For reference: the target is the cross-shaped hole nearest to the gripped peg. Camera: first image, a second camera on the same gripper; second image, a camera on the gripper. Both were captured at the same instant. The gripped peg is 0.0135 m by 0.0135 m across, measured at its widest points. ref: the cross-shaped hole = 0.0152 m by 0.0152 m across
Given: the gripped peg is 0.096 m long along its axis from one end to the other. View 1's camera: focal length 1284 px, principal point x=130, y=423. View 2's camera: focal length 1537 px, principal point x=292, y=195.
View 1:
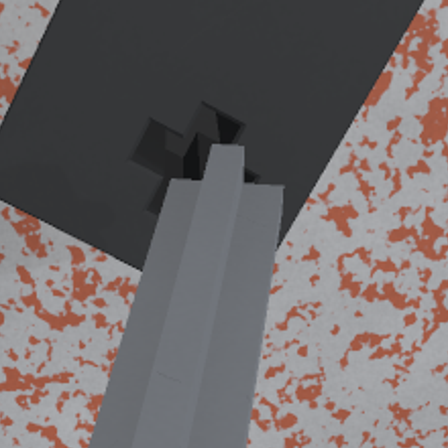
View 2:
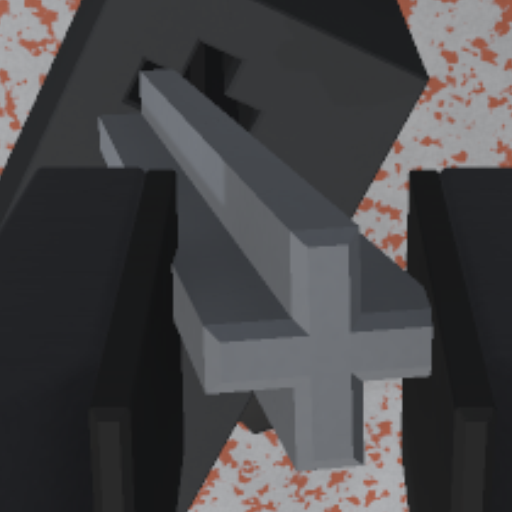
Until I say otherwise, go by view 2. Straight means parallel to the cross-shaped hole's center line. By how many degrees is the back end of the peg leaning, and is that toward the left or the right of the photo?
6°, toward the right.
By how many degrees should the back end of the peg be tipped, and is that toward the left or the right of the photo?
6°, toward the left.
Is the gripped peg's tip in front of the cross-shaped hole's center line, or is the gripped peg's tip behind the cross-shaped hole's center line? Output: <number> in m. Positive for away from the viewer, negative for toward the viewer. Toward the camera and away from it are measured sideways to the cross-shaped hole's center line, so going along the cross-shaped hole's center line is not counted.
-0.001
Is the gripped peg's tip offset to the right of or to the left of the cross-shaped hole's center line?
left
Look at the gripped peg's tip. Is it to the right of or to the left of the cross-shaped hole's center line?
left
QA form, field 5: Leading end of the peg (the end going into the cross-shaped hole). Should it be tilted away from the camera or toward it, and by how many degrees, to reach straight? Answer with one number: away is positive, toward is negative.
-14°
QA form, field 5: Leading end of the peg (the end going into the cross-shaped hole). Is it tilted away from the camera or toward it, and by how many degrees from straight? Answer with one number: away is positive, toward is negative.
14°
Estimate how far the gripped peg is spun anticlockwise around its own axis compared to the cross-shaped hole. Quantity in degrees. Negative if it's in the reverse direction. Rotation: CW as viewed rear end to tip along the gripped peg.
27
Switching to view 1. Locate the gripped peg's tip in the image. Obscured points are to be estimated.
x=227, y=193
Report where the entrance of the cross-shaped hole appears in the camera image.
x=193, y=169
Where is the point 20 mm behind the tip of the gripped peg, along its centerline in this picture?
x=207, y=277
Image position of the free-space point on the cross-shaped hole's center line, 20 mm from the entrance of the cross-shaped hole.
x=194, y=208
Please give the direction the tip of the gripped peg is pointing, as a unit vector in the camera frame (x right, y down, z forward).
[0.16, -0.60, 0.78]
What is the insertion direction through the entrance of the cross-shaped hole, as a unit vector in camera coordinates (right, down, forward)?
[0.03, -0.41, 0.91]
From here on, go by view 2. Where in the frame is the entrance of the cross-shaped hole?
x=194, y=106
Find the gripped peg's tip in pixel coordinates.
x=158, y=128
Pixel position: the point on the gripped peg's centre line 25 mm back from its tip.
x=182, y=160
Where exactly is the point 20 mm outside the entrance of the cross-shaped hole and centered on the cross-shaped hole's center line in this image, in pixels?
x=193, y=170
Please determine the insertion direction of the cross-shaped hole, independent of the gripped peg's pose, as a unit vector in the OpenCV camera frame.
[-0.06, -0.40, 0.91]
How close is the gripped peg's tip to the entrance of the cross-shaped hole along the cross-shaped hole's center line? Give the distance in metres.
0.009 m
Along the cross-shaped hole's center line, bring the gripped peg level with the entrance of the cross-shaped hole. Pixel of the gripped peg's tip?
x=160, y=100
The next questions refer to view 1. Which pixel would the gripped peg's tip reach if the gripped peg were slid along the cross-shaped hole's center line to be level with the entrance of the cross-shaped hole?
x=224, y=176
